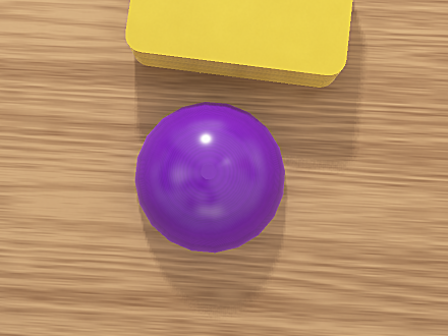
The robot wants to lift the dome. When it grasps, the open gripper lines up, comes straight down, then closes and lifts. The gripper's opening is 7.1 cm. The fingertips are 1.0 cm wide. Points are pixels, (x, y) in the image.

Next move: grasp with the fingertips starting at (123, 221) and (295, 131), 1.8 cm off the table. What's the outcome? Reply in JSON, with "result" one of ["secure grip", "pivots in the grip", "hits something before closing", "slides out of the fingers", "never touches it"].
{"result": "slides out of the fingers"}
